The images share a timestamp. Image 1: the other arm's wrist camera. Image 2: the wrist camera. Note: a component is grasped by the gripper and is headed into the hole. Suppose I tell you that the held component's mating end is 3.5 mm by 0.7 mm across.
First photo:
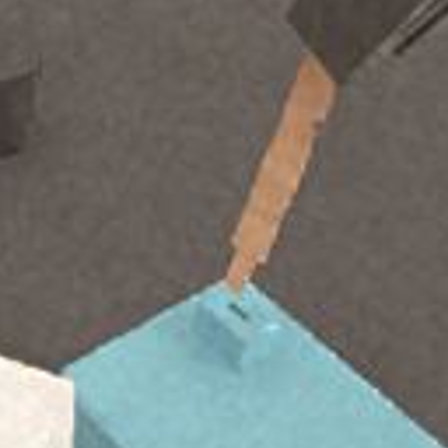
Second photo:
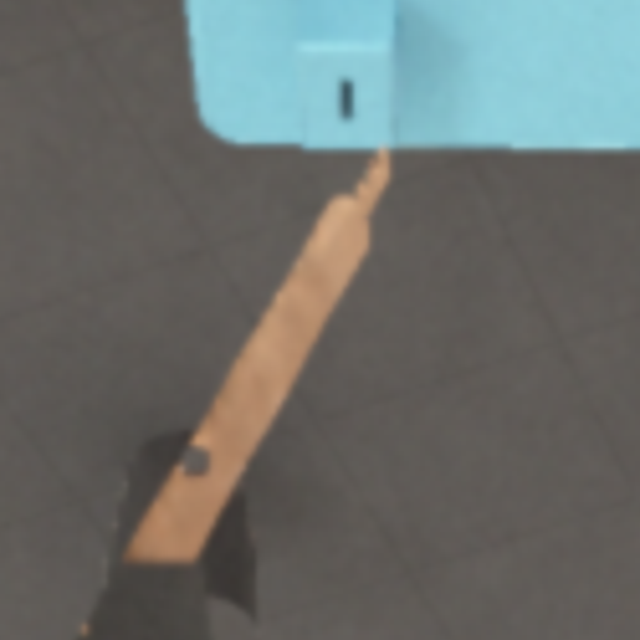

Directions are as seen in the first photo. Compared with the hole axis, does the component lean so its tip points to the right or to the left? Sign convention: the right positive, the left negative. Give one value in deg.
-6
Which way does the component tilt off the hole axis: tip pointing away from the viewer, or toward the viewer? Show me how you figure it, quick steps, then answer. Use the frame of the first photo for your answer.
If it were straight, the component would be seen about 46° from end-on
It's seen about 64° from end-on
Its rear end leans 64 - 46 = 18° away from the viewer, so its tip points toward the viewer
Answer: Toward
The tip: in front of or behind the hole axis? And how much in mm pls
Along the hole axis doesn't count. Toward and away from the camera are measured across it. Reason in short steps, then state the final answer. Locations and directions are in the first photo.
The first photo: tip at (232, 289), hole at (239, 311)
The second photo: tip at (385, 161), hole at (345, 100)
Let g be the gap along the axis, d the offset away from the first photo's camera, and s the offset to the right in the first photo
s ≈ -1.8 mm
In the first photo it looks 2.9 mm out along the axis: 0.71 g + 0.7 d = 2.9
In the second photo it looks 3.4 mm across the axis (right is positive): -0.72 d - 0.69 s = 3.4
Solving: g = 7.0 mm, d = -3.0 mm
Answer: In front, 3.0 mm
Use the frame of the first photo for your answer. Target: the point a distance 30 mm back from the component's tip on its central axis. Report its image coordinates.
(305, 110)
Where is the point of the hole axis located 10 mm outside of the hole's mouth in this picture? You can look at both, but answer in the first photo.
(252, 265)
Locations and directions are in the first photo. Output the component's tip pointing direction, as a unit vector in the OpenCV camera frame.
[-0.27, 0.87, 0.42]
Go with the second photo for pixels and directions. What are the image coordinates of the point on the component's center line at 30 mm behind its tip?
(192, 499)
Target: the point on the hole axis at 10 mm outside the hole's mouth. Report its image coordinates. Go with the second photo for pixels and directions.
(332, 190)
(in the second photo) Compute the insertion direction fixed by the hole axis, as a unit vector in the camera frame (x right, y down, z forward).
[0.02, -0.57, 0.82]
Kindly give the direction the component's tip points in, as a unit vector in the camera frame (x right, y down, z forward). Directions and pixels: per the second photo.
[0.33, -0.61, 0.72]
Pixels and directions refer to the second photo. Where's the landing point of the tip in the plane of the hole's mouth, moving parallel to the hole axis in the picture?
(392, 99)
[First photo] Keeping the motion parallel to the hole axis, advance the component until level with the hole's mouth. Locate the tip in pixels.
(223, 321)
